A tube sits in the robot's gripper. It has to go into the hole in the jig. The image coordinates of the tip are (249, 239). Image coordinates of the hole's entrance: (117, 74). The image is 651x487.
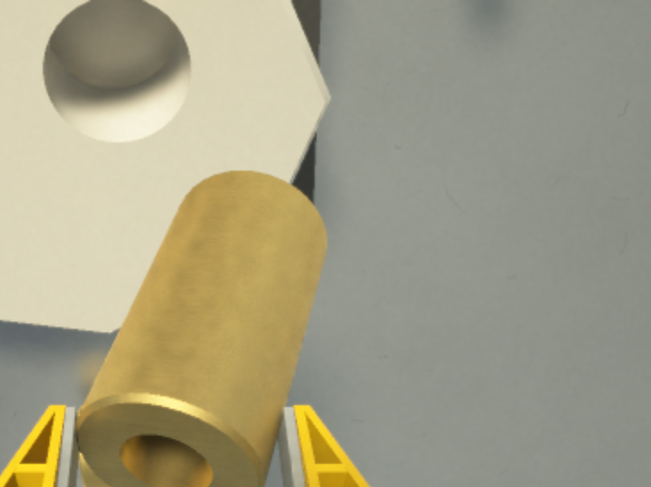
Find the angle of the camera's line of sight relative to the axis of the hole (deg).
28°
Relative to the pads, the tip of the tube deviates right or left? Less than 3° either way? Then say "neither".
Right
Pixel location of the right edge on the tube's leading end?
(327, 242)
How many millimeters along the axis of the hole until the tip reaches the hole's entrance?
45.3 mm
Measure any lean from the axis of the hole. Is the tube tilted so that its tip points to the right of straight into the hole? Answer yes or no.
yes
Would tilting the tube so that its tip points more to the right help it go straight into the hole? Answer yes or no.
no
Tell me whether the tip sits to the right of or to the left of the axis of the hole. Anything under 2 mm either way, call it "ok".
Right
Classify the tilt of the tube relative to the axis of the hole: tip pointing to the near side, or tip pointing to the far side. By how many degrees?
Far side, 5°
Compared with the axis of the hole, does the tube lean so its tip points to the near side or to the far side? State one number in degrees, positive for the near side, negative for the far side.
-5
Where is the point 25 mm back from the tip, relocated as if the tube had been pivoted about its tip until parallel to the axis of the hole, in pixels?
(269, 320)
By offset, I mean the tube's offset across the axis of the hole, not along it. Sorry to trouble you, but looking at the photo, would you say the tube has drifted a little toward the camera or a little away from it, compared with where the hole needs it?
away
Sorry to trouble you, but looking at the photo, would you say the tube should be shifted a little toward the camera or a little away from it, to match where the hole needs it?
toward
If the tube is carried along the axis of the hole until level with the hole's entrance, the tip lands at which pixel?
(221, 125)
